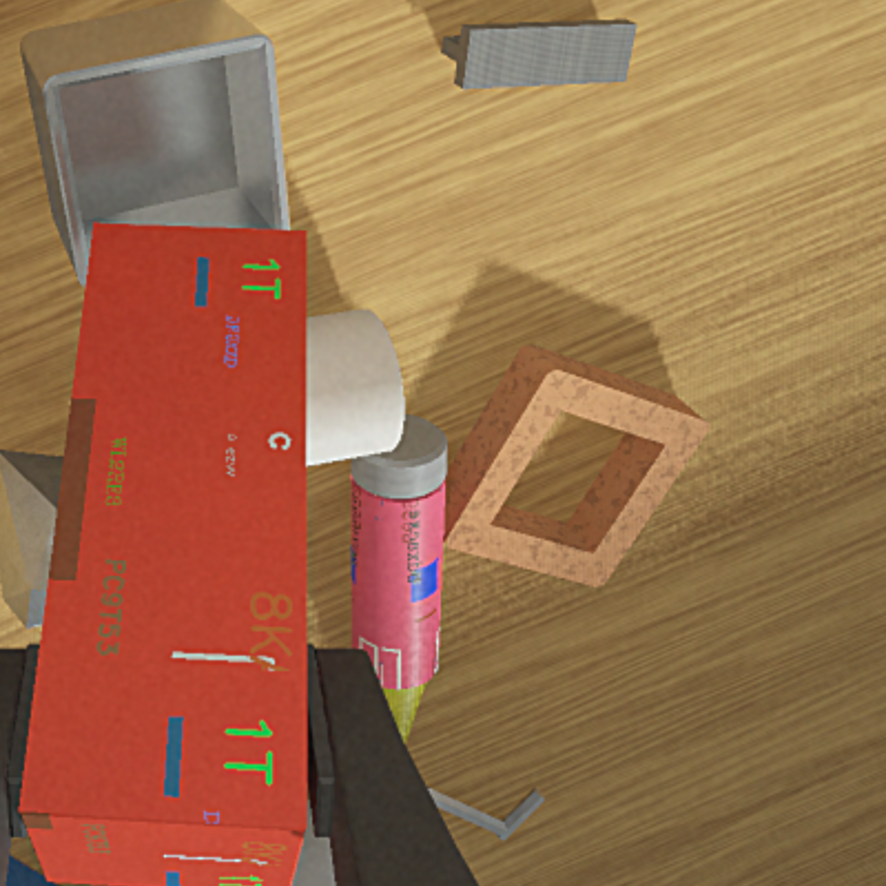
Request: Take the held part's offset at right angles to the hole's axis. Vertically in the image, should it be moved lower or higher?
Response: Higher

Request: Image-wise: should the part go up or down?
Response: Up

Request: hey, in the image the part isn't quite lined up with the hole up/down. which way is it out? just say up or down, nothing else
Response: down

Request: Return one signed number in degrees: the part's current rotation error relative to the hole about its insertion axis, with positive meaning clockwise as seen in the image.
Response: 4

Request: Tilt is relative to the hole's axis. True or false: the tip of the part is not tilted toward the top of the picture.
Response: False

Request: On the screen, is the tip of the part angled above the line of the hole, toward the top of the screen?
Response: Yes

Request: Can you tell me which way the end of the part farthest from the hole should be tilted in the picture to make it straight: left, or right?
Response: Right

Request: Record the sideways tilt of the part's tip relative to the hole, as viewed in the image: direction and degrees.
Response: Right, 16°
